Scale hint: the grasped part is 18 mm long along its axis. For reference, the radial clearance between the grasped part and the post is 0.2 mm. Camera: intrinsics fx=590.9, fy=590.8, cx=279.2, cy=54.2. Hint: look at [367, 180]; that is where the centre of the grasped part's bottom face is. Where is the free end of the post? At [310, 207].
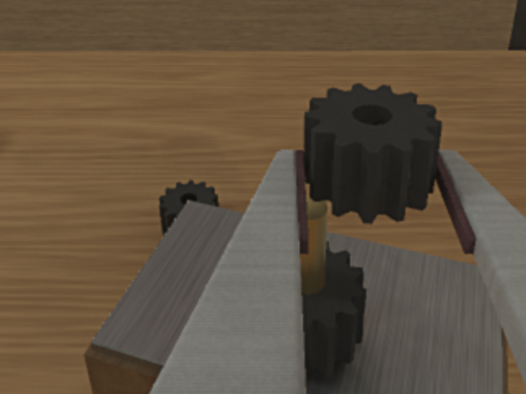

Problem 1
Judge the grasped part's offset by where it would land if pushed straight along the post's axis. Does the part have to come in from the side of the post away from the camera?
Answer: Yes
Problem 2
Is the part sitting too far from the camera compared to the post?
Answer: Yes
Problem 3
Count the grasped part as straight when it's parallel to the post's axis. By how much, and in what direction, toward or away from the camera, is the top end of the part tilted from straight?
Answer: 2° away from the camera
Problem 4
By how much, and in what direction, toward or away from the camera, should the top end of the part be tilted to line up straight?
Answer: 2° toward the camera
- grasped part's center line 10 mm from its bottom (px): [370, 145]
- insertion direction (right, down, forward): [0.00, 0.89, 0.45]
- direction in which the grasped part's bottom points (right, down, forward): [0.00, 0.91, 0.42]
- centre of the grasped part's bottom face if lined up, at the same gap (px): [310, 181]
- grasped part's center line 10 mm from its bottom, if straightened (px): [370, 146]
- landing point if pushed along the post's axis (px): [365, 206]
